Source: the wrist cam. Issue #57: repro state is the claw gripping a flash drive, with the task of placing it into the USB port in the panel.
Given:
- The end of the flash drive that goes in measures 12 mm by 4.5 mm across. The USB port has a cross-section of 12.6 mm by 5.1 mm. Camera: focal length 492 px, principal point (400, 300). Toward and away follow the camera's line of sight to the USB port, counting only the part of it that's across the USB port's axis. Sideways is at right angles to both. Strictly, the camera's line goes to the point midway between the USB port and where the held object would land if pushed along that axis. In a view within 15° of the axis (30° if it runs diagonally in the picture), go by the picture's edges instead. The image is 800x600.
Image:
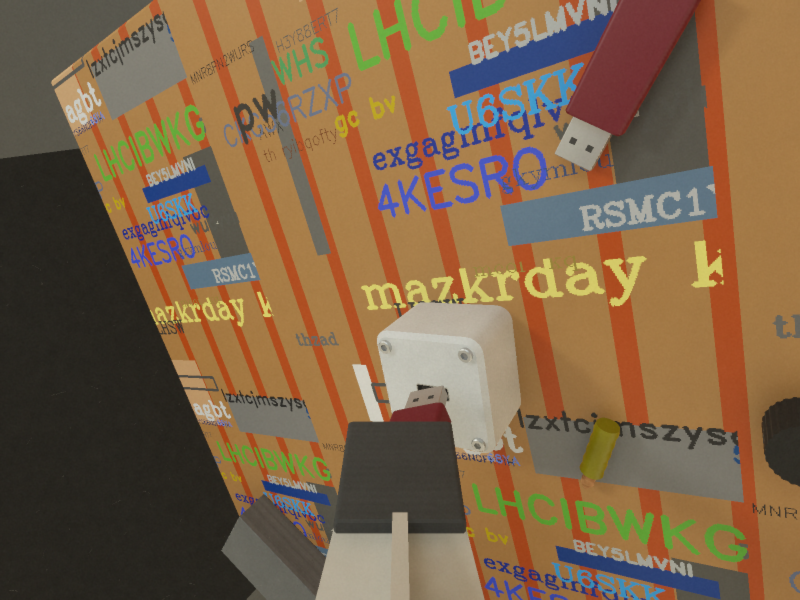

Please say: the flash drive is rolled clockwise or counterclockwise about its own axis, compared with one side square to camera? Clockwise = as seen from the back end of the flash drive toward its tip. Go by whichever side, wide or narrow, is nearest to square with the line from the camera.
Counterclockwise
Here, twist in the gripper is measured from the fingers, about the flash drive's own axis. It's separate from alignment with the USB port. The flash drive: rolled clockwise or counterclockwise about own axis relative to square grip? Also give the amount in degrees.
Counterclockwise, 23°
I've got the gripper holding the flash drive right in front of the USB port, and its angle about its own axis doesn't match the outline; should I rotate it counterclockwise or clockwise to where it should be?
Rotate it 11° clockwise.
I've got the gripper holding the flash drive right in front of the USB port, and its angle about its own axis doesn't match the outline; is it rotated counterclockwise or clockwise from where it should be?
It's rotated 11° counterclockwise from where it should be.
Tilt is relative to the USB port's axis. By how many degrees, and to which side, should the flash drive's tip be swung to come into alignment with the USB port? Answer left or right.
15 degrees, right
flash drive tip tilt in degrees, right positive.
-15
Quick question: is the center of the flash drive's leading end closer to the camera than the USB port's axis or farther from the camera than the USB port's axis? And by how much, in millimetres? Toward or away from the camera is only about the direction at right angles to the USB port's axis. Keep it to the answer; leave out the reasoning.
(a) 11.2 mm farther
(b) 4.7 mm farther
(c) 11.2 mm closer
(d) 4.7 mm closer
c
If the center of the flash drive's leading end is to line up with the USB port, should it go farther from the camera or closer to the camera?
Farther
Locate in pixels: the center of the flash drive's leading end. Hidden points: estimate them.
(429, 393)
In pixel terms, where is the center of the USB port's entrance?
(432, 392)
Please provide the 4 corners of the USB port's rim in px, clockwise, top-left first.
(416, 384), (447, 388), (449, 401), (419, 396)
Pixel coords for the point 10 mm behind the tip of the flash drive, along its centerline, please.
(423, 412)
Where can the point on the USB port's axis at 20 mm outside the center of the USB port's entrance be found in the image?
(405, 423)
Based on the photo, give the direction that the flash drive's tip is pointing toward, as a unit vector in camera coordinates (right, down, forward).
[0.24, -0.42, 0.87]
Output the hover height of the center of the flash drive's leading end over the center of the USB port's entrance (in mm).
13.4 mm
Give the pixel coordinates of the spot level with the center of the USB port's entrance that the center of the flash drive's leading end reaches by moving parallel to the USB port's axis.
(446, 374)
